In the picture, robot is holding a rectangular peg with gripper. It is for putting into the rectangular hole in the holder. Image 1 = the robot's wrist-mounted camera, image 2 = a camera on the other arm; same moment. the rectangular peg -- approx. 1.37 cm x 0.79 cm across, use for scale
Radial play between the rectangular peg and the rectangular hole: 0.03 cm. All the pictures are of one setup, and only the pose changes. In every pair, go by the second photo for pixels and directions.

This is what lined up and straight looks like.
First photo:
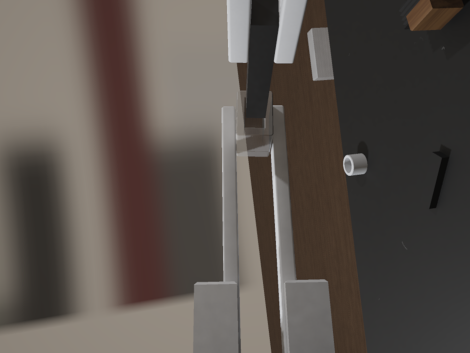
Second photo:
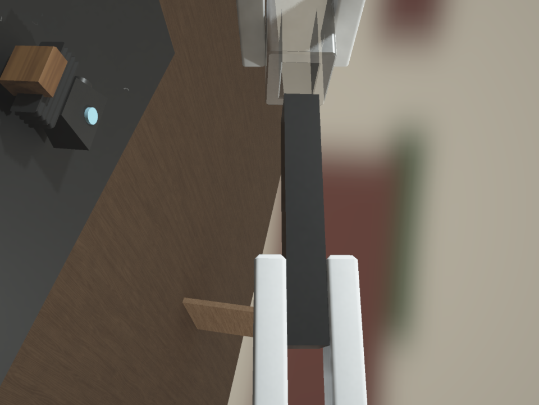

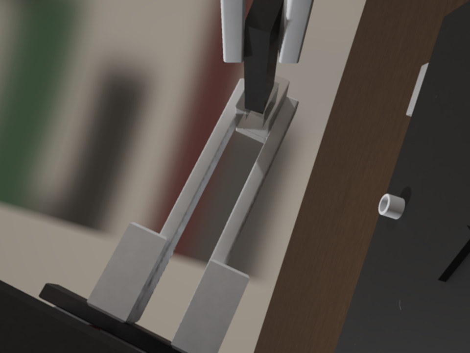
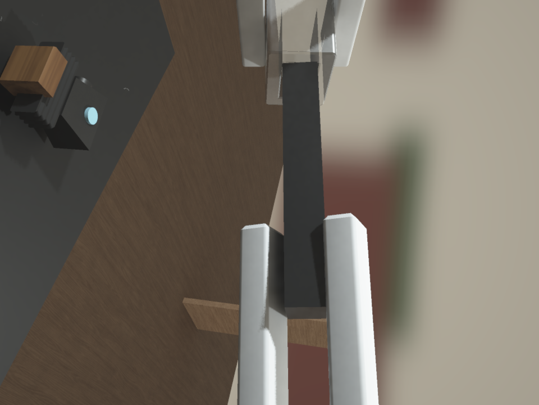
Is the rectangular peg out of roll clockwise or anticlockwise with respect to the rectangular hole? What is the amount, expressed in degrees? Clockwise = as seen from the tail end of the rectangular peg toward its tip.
Anticlockwise, 7°
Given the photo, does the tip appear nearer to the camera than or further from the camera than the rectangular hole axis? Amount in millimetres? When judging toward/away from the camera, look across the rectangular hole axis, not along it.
Nearer, 3.0 mm
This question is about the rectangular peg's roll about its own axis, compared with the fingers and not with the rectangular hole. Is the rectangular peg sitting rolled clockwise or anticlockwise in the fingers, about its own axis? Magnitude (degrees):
Clockwise, 19°
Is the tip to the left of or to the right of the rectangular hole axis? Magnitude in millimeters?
Right, 0.5 mm
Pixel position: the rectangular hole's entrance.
x=298, y=81
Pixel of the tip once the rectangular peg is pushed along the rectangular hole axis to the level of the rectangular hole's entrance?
x=300, y=74

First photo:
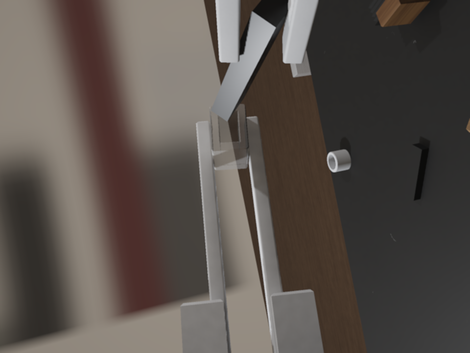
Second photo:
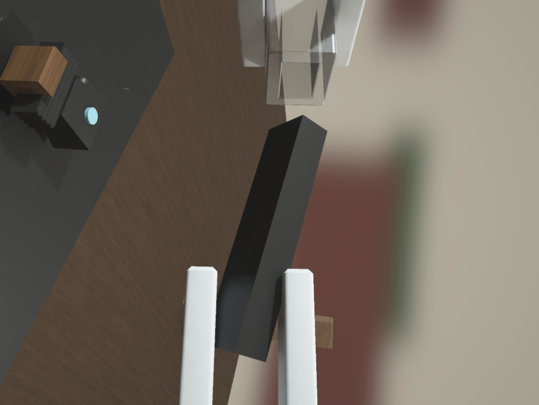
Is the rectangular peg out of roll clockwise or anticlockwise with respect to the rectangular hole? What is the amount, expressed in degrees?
Clockwise, 35°
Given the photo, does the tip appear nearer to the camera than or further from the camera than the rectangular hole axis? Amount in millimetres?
Further, 4.6 mm
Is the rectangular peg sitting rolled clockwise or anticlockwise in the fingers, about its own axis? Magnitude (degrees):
Clockwise, 29°
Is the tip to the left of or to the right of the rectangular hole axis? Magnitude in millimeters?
Left, 0.4 mm
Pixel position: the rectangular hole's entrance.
x=298, y=81
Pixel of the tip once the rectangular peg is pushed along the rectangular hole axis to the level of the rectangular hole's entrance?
x=296, y=92

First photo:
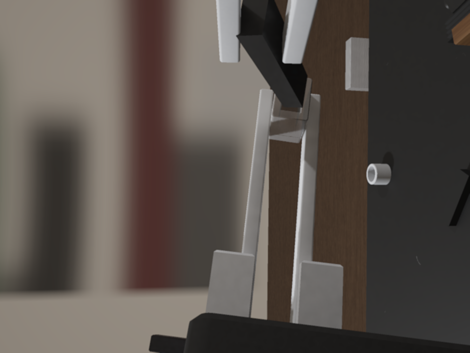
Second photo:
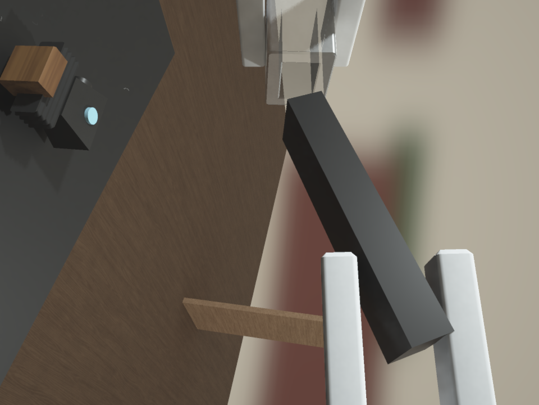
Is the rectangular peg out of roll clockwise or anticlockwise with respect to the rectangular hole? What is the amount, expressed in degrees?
Clockwise, 3°
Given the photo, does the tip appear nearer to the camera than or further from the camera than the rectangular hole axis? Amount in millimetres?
Nearer, 5.1 mm
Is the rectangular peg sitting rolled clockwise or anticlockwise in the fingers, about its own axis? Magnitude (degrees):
Clockwise, 10°
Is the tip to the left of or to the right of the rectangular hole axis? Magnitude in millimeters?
Right, 0.5 mm
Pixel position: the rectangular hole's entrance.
x=298, y=81
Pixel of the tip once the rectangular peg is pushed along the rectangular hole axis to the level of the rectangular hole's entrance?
x=299, y=68

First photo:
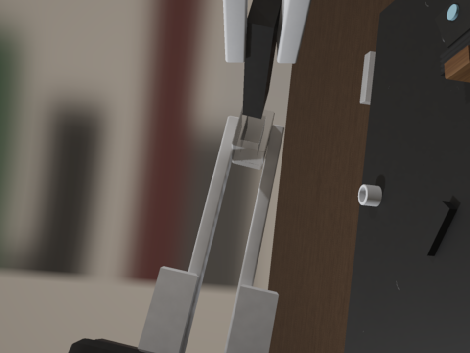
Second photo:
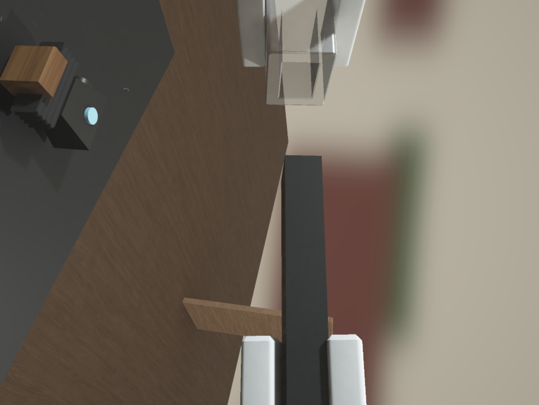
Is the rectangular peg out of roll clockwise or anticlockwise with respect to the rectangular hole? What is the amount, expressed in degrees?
0°
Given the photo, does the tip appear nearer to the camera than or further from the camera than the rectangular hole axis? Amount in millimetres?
Nearer, 0.1 mm
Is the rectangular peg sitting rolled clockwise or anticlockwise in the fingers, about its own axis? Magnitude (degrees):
Clockwise, 14°
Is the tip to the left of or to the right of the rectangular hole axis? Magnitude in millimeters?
0.0 mm
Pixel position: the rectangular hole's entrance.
x=298, y=81
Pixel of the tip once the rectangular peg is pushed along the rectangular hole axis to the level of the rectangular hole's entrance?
x=298, y=81
